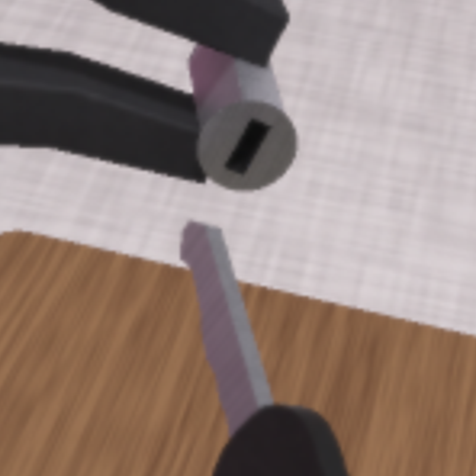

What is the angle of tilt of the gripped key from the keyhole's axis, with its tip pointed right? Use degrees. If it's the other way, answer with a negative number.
-5
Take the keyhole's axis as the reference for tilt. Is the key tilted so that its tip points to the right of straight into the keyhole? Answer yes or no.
no
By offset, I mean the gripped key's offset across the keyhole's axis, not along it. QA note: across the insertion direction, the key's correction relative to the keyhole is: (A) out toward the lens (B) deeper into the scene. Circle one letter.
A
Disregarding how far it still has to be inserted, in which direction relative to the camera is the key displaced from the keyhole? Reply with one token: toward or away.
away
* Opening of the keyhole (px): x=247, y=147
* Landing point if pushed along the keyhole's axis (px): x=187, y=187
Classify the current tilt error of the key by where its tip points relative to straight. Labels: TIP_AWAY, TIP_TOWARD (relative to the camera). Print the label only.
TIP_TOWARD
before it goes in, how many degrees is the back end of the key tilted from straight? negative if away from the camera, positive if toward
-20°
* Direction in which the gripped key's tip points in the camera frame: [-0.22, -0.85, 0.48]
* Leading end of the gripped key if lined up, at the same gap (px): x=256, y=185
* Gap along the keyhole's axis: 0.010 m
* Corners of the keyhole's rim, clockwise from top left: x=251, y=117, x=271, y=126, x=243, y=175, x=223, y=167
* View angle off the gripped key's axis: 52 degrees
